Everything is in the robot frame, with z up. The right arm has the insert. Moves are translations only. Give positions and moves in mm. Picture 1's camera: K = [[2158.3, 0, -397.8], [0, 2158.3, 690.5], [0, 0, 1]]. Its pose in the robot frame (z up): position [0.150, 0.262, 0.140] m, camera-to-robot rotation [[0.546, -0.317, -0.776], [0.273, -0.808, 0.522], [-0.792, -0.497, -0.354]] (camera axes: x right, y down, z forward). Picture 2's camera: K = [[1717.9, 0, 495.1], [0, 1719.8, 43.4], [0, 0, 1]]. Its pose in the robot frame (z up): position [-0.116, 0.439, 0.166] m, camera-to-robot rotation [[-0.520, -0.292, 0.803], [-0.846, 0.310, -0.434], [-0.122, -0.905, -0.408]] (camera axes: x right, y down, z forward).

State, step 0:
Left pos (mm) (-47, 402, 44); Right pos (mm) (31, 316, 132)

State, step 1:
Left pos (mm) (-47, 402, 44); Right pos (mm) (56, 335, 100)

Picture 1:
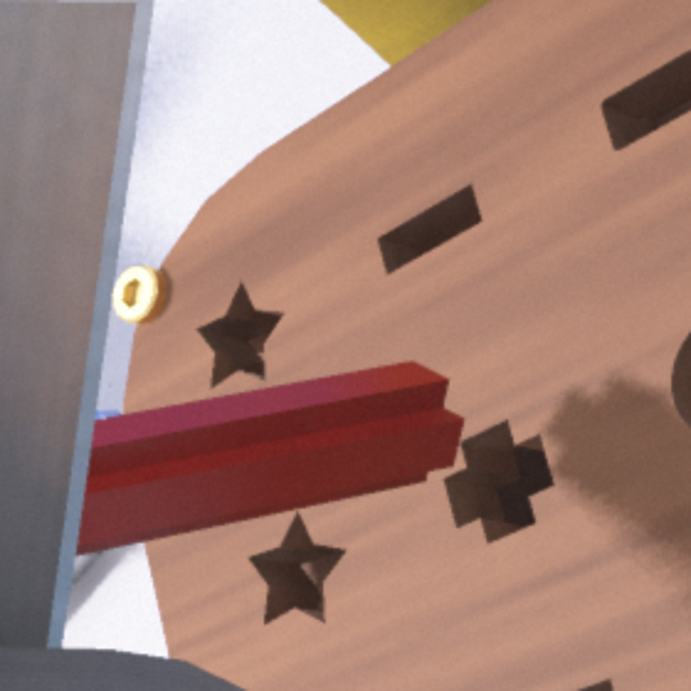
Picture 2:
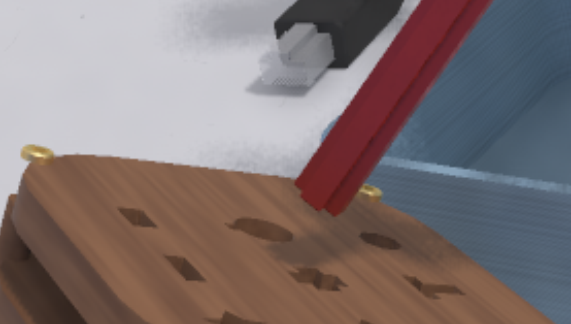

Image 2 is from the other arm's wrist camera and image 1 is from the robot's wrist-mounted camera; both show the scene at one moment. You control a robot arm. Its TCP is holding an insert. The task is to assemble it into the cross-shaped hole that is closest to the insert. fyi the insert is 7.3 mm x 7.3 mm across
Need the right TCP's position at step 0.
(31, 316, 132)
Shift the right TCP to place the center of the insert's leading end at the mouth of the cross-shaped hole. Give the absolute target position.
(54, 338, 90)
